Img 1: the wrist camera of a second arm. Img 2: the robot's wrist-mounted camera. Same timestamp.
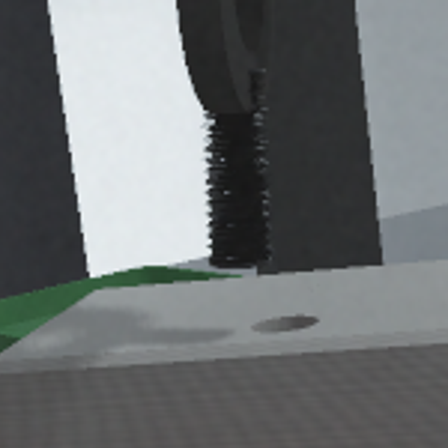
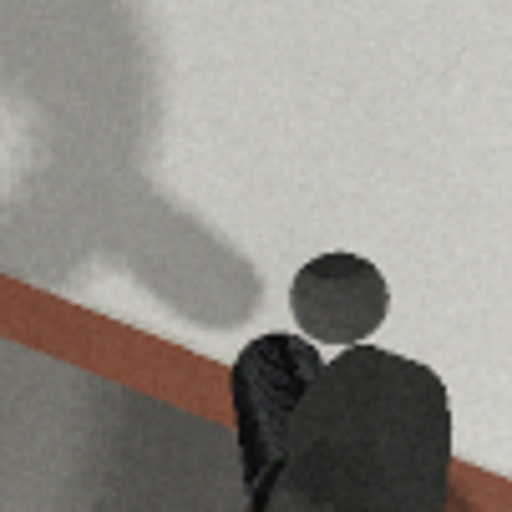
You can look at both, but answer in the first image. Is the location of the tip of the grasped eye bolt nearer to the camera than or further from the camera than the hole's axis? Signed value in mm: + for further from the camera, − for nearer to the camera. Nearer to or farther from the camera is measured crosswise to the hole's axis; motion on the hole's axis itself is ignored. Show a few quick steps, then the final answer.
The first image: leading end at (240, 264), hole at (284, 324)
The second image: leading end at (278, 374), hole at (338, 299)
Let g be the gap along the axis, d the offset away from the first image's camera, and s the offset to the right in the first image
s ≈ -5.6 mm
In the first image it looks 9.7 mm out along the axis: 0.98 g + 0.21 d = 9.7
In the second image it looks 7.3 mm out along the axis: 0.36 g - 0.9 d + 0.23 s = 7.3
Solving: g = 11.0 mm, d = -5.1 mm
Answer: -5.1

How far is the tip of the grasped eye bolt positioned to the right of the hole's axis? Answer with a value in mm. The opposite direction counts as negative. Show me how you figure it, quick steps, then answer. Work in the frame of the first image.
Leading end at (240, 264), hole at (284, 324)
Gap along the axis ≈ 11.0 mm
Pushed straight in, it lands at (249, 335)
Its miss has a component of 36.5 px to the left
Scale that way ≈ 6.57 px/mm
Offset = 36.5 / 6.57 = 5.6 mm
Answer: -5.6

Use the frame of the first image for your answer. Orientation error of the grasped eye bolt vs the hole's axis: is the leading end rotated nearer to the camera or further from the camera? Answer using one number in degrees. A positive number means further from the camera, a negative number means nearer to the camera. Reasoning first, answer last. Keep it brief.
If it were straight, the grasped eye bolt would be seen about 80° from end-on
It's seen about 81° from end-on
Its back end leans 81 - 80 = 1° further from the camera, so its leading end points nearer to the camera
Answer: -1
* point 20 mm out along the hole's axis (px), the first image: (269, 195)
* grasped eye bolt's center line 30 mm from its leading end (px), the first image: (231, 59)
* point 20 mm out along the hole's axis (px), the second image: (343, 373)
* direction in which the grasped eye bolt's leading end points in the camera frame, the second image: [-0.09, -0.43, 0.90]
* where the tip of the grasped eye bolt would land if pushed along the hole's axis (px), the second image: (278, 333)
